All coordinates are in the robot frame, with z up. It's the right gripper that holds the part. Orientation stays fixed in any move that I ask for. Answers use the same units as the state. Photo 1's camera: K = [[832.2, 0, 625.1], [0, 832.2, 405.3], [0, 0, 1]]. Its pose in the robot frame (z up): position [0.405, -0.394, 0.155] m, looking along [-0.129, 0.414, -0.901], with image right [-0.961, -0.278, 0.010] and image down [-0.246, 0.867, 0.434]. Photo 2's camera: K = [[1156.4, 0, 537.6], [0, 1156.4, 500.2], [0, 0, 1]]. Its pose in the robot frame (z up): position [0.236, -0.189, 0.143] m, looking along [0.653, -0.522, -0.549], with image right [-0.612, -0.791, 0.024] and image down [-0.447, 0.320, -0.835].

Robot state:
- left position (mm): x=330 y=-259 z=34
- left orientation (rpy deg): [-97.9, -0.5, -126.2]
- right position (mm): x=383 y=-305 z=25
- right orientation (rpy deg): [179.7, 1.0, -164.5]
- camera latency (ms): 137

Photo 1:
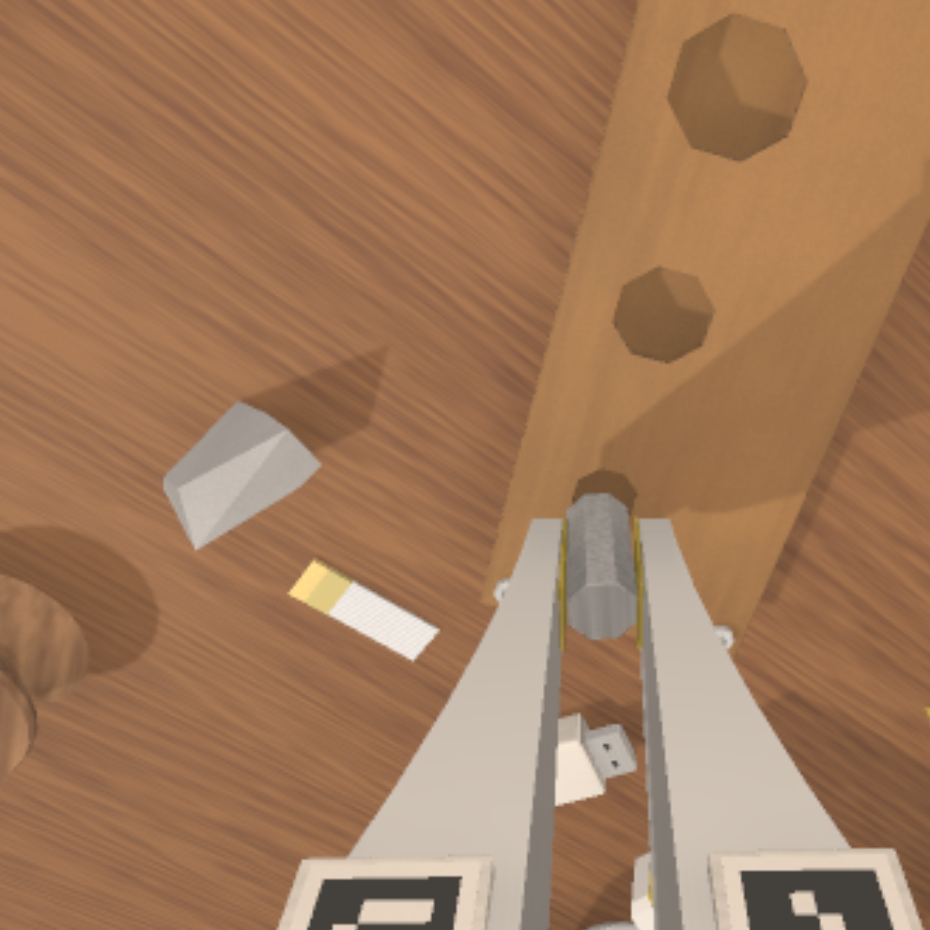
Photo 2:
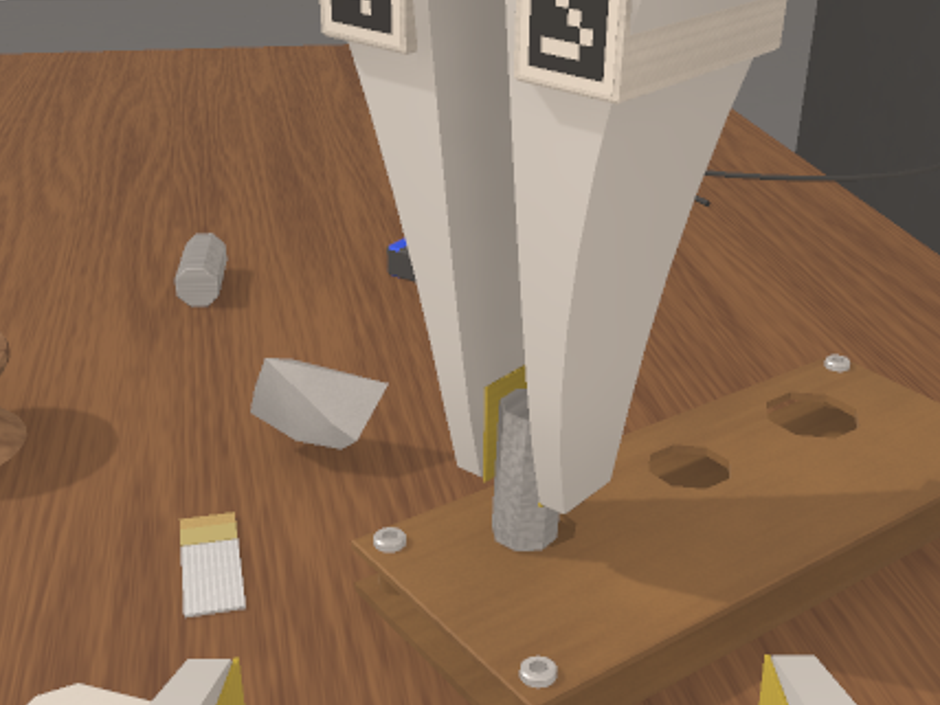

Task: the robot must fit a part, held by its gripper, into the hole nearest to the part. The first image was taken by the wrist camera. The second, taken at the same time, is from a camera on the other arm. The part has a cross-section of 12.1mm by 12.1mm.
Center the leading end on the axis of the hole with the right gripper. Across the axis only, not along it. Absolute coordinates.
x=383 y=-310 z=25

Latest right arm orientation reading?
[179.7, 1.0, -164.5]

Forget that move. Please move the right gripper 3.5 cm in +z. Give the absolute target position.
x=383 y=-305 z=60
